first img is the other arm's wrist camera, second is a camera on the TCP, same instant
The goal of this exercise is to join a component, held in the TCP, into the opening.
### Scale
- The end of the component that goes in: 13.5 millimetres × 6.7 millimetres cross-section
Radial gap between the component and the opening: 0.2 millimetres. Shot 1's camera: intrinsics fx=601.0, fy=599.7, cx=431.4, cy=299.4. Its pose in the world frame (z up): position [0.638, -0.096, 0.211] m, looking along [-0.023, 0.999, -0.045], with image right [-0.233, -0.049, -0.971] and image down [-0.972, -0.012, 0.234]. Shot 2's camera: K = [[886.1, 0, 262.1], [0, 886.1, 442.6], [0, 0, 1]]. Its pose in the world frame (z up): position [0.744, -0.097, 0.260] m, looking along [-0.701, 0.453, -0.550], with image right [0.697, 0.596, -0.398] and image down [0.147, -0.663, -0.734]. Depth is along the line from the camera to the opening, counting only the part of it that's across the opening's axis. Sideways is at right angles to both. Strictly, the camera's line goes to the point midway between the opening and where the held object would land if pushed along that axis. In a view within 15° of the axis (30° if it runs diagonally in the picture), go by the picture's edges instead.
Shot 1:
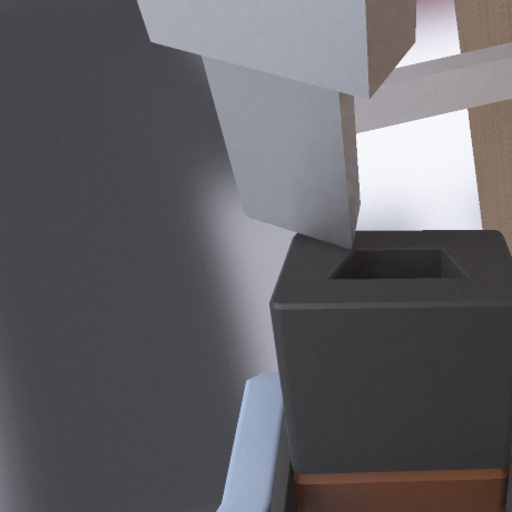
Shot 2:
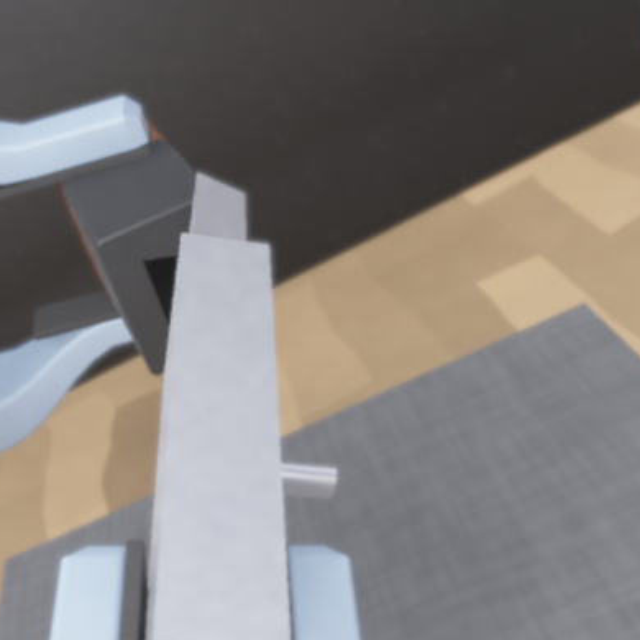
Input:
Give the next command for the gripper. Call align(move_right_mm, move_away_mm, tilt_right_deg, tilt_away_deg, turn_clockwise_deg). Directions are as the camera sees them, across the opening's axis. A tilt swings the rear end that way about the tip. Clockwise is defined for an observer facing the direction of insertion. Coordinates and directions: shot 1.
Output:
align(9.4, -8.4, 1, 22, -23)

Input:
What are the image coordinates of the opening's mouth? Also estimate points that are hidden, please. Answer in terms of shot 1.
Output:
[399, 262]

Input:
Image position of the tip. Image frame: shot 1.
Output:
[312, 215]

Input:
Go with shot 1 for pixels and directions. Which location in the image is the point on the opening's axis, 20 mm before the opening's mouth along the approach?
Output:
[396, 64]

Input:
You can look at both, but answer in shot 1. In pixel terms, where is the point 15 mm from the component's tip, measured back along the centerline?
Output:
[294, 100]

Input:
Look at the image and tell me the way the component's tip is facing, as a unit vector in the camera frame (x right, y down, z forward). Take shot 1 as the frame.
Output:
[-0.04, 0.62, 0.78]

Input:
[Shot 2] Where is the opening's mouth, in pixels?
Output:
[181, 290]

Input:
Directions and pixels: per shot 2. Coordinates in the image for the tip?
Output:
[215, 217]

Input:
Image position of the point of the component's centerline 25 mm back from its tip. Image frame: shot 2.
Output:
[213, 333]

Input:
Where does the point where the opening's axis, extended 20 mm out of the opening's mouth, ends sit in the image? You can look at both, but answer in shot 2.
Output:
[230, 363]

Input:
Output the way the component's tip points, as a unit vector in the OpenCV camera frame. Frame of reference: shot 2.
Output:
[-0.03, -0.72, 0.70]

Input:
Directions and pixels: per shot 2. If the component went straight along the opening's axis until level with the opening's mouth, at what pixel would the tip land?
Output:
[209, 210]

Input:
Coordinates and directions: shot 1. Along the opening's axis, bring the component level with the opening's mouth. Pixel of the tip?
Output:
[313, 234]
